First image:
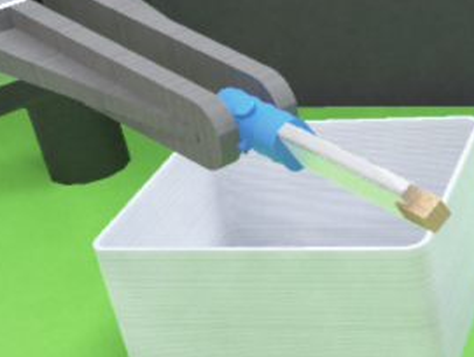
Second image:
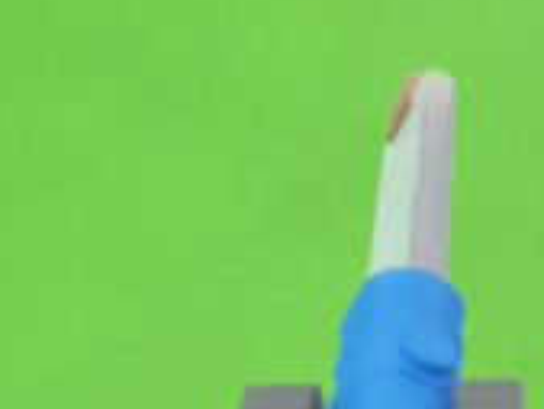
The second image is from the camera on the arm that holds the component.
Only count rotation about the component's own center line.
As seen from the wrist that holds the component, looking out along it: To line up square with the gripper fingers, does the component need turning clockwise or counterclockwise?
Counterclockwise
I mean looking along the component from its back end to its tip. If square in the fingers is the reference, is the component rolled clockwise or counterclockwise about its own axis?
Clockwise
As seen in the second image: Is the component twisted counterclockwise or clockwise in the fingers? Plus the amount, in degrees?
28 degrees clockwise
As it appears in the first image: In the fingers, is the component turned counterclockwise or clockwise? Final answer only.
Counterclockwise
